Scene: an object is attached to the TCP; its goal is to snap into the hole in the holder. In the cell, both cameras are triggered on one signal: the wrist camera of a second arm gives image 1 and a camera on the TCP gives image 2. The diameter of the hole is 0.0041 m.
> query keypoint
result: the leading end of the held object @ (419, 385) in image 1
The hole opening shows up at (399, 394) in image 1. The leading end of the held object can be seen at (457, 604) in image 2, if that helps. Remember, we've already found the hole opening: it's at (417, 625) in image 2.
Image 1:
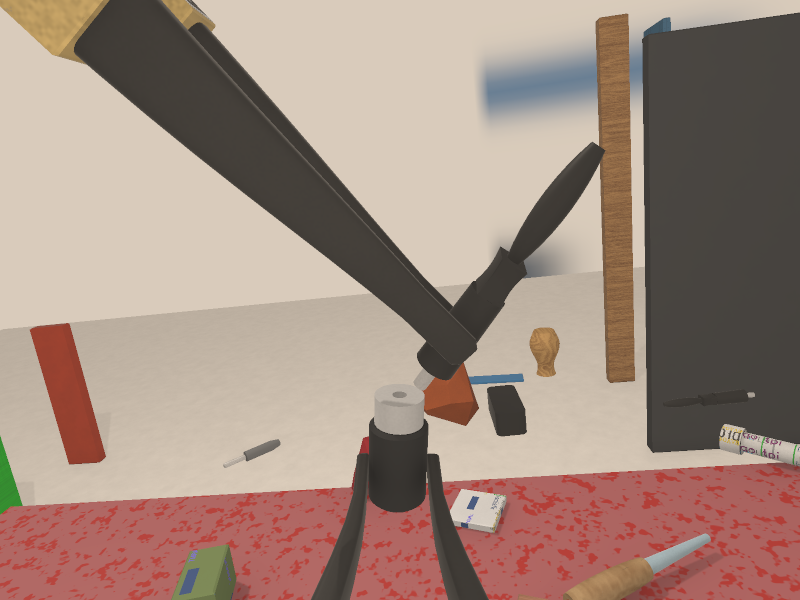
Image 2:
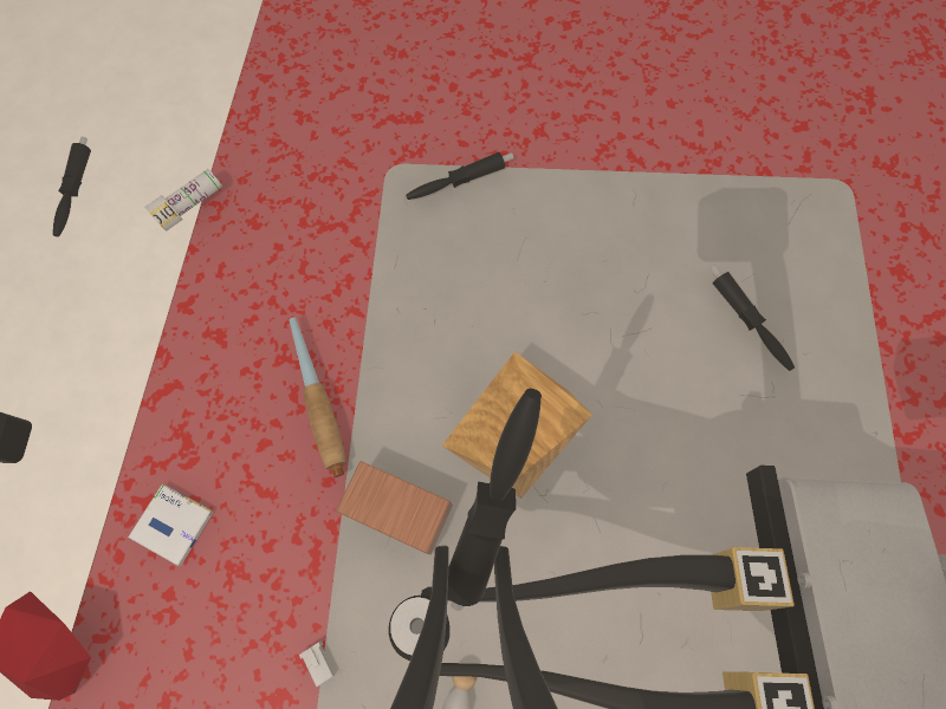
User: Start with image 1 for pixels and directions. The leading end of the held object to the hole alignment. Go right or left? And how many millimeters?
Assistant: left, 5.4 mm
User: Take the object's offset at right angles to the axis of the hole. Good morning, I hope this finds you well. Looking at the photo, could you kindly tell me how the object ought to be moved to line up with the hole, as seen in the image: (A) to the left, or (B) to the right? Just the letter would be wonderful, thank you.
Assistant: A
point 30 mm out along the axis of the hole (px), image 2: (410, 618)
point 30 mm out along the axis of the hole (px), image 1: (401, 294)
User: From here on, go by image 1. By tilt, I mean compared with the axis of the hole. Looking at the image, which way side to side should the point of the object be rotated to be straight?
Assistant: Right
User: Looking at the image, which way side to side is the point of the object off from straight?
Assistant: Left
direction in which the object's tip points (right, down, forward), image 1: [-0.50, 0.76, 0.41]
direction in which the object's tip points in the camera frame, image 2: [-0.23, 0.81, 0.54]
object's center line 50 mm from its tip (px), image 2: (505, 470)
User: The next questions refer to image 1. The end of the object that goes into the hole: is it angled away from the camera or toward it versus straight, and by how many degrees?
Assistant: Away from the camera, 11°
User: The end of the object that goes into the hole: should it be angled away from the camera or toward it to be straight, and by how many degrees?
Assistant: Toward the camera, 11°
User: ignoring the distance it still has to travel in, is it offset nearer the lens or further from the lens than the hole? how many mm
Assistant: nearer the lens, 10.5 mm
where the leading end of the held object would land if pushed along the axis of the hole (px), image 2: (457, 607)
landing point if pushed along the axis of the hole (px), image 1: (418, 413)
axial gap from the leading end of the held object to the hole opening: 8.3 mm
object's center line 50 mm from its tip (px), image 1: (535, 231)
